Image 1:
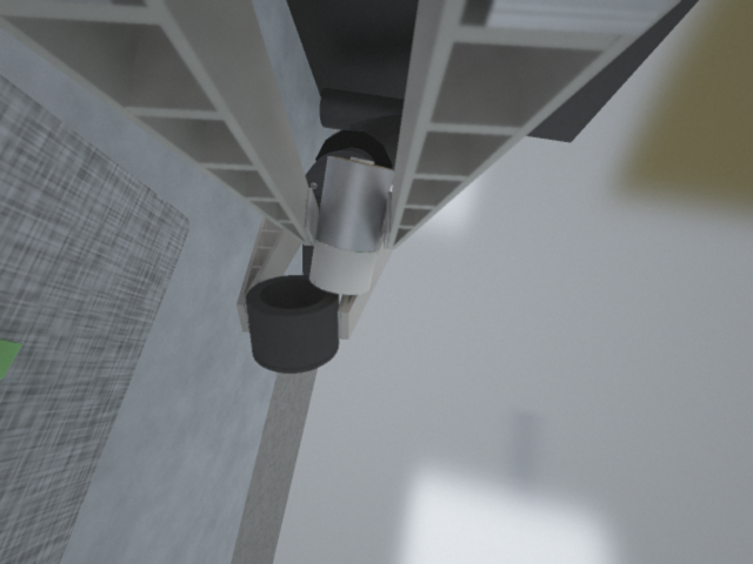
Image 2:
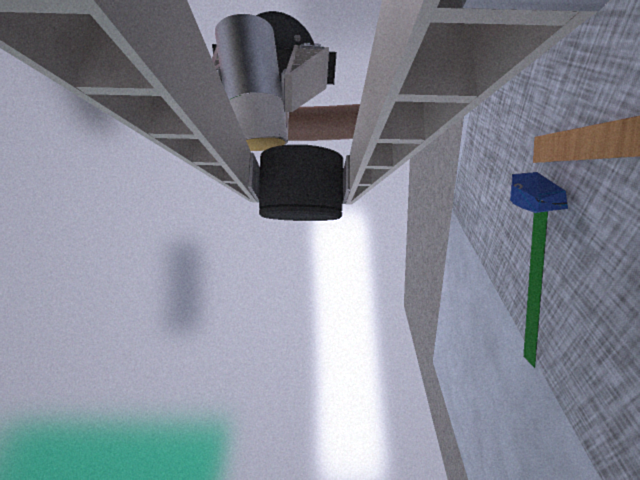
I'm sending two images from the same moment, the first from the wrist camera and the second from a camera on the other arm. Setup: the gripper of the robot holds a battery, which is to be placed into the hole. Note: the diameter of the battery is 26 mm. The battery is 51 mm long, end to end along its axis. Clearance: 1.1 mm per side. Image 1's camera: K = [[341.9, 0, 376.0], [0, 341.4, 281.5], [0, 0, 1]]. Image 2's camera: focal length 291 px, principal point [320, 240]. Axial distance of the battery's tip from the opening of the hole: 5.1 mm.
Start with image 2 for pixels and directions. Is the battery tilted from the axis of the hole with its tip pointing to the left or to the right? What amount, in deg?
9 deg right
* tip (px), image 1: [339, 283]
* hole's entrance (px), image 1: [293, 292]
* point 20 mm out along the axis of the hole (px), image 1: [291, 249]
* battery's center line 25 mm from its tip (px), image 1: [350, 226]
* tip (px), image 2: [260, 145]
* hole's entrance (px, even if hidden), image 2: [302, 158]
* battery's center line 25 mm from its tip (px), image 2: [252, 89]
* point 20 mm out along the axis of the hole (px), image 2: [303, 116]
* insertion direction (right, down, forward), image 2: [-0.02, 1.00, -0.02]
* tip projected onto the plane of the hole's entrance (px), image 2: [260, 155]
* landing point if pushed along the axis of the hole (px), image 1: [339, 293]

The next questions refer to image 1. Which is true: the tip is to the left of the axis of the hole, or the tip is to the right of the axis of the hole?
right

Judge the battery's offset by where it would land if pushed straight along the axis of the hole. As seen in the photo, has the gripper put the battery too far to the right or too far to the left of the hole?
It has put it too far to the right.
